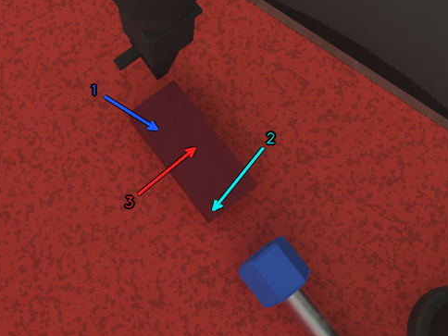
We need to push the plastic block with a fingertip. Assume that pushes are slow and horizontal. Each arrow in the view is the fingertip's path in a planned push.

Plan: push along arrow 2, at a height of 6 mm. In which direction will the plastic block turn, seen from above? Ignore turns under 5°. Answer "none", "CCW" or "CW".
CW
